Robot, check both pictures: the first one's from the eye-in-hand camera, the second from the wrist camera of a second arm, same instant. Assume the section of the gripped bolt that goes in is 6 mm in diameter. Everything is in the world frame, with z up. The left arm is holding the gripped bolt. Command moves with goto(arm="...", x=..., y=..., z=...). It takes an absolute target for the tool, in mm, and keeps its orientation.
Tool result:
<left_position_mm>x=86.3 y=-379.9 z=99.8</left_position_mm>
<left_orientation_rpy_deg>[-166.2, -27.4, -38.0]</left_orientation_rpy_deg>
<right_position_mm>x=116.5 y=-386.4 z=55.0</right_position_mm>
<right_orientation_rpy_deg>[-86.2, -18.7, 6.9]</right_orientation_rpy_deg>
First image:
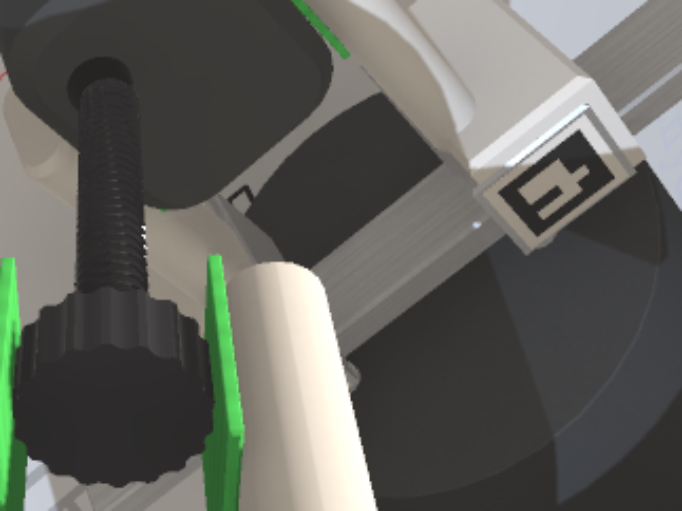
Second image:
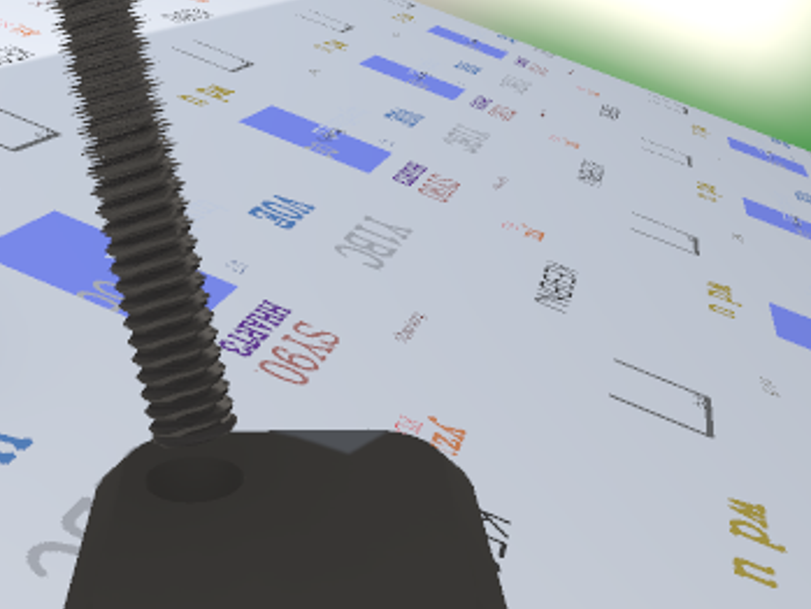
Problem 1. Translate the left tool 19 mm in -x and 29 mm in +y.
goto(arm="left", x=67.3, y=-350.9, z=99.8)
